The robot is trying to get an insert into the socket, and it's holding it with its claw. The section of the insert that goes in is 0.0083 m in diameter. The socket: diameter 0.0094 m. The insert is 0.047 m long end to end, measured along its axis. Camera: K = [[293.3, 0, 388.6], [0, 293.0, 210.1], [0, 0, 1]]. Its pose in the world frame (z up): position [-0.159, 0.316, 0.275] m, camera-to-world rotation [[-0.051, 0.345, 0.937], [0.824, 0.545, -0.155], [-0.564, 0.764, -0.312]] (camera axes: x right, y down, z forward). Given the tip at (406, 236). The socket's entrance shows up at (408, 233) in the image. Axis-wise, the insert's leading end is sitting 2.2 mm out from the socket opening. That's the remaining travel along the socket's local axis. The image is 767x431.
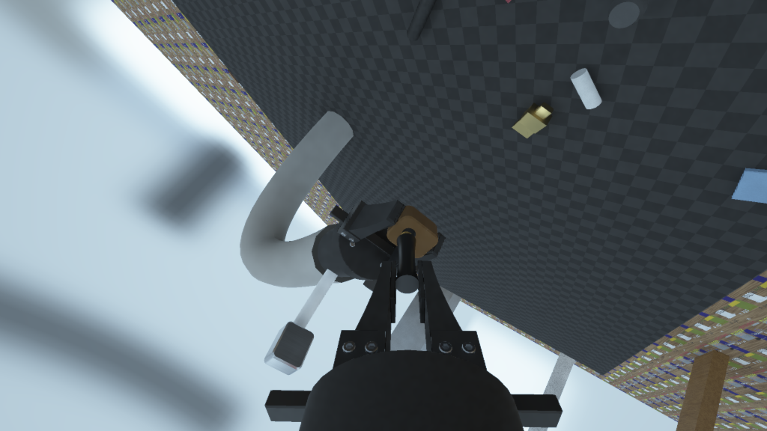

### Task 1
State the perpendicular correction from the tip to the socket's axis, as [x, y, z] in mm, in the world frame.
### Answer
[-0.7, 1.1, -1.2]

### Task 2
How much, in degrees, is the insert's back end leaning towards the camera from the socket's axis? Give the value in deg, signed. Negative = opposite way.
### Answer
+1

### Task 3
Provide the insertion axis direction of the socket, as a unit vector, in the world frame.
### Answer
[0.66, -0.32, -0.68]

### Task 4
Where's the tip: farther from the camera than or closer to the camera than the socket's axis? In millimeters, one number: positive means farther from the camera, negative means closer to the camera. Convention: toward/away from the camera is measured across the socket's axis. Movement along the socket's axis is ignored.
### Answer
+0.8

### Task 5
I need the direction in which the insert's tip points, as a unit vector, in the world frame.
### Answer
[0.67, -0.35, -0.65]

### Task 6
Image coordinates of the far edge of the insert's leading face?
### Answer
(405, 241)

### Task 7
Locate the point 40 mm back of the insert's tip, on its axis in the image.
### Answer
(406, 275)

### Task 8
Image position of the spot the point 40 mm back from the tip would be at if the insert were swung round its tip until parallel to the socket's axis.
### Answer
(403, 276)

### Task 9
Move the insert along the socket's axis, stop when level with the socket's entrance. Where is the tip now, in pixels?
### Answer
(406, 234)

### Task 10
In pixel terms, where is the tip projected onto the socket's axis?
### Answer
(408, 235)
